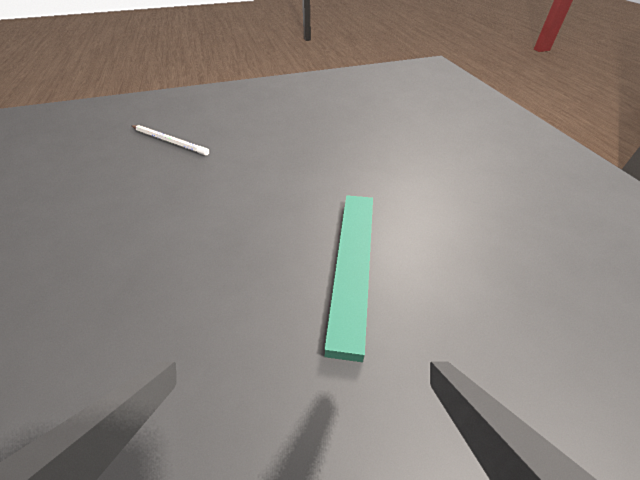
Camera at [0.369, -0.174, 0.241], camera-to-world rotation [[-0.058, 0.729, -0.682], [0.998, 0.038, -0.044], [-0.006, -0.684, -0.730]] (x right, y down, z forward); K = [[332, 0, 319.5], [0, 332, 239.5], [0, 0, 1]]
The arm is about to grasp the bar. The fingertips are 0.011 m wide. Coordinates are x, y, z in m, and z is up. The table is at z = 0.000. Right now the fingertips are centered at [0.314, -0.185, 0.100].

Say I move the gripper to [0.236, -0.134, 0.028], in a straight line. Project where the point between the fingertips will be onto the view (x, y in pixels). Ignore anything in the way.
[386, 309]

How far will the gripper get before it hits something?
All the way

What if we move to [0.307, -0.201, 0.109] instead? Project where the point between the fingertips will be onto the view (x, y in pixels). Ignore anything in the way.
[267, 347]

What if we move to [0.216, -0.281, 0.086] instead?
[176, 226]

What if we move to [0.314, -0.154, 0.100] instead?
[376, 376]

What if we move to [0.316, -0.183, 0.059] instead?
[311, 409]

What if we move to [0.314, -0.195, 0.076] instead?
[286, 391]

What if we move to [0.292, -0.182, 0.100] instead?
[314, 326]

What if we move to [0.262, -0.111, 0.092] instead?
[449, 289]

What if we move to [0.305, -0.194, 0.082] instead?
[289, 367]
